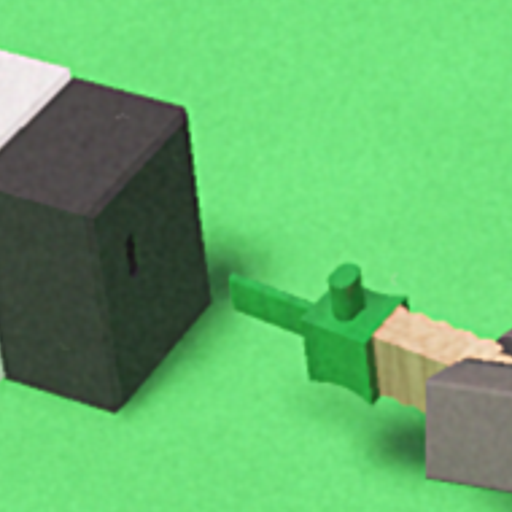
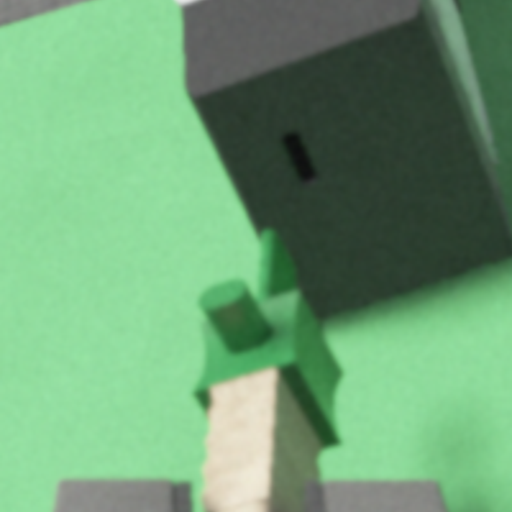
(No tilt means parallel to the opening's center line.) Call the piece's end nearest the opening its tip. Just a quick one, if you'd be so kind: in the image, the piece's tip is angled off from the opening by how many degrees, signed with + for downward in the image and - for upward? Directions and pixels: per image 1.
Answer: -4.0°
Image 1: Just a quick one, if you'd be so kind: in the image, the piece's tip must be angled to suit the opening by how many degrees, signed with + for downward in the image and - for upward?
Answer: +4.0°
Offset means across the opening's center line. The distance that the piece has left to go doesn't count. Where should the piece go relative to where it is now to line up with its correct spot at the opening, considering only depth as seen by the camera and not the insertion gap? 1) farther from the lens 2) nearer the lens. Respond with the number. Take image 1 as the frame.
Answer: 1
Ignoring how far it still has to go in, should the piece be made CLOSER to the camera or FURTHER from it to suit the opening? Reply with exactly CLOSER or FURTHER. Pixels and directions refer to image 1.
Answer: FURTHER
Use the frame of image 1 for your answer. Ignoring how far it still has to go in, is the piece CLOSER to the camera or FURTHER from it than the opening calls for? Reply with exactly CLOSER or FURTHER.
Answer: CLOSER
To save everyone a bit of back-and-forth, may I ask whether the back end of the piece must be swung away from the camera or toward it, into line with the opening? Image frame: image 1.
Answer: Away
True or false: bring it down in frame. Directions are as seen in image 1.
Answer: False
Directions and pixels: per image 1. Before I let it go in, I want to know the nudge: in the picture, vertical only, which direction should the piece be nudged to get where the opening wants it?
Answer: Up
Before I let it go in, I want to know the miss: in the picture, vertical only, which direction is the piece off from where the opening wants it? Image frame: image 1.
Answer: Down
